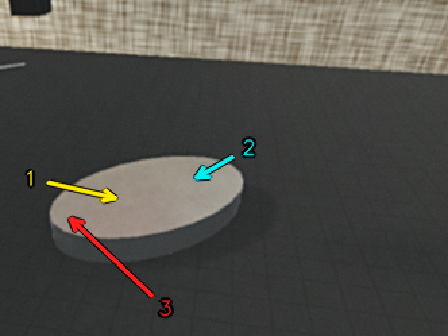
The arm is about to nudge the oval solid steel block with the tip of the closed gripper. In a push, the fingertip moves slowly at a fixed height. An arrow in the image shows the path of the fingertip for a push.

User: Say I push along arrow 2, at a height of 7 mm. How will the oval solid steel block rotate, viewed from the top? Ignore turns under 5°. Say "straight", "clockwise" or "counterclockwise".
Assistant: straight
